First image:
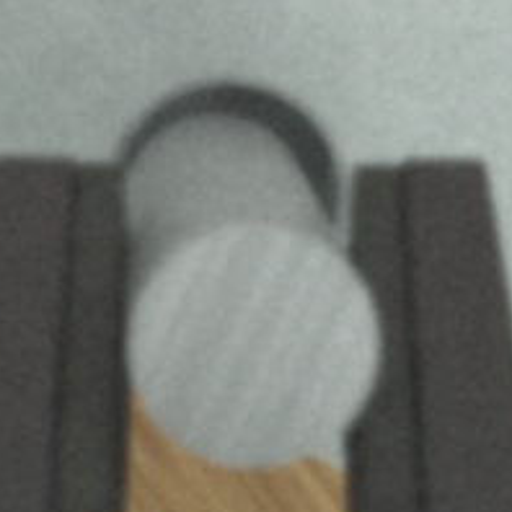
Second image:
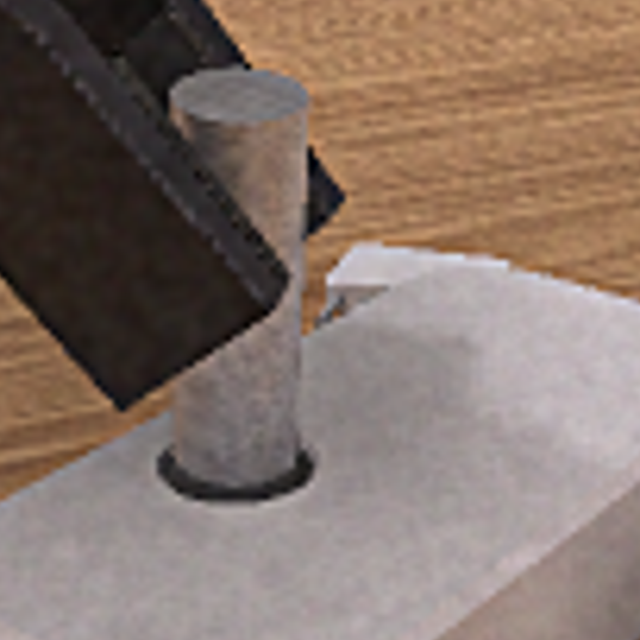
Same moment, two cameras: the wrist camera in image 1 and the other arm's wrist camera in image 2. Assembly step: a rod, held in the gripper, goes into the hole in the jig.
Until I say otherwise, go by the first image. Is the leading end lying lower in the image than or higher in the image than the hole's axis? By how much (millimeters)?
Lower, 0.5 mm
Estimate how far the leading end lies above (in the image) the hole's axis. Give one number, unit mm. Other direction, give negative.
-0.5
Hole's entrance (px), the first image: (228, 195)
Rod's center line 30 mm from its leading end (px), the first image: (247, 322)
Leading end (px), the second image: (235, 451)
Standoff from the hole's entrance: 0.7 mm
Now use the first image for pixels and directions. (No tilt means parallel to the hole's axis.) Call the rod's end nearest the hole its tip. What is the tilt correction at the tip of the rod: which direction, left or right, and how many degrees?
Right, 4°
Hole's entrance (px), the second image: (237, 462)
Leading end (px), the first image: (214, 205)
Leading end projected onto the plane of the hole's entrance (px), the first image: (214, 202)
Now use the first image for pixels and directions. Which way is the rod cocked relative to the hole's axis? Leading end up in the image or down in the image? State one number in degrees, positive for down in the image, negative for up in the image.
4
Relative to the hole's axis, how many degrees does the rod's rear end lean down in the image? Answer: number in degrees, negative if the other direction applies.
-4
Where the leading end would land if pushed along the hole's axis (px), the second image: (235, 457)
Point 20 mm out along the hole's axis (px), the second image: (229, 260)
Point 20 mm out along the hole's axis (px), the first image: (225, 289)
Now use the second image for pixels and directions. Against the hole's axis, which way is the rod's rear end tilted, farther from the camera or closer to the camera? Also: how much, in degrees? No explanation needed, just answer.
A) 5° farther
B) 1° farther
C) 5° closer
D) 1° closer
C
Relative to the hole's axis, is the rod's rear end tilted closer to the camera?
Yes
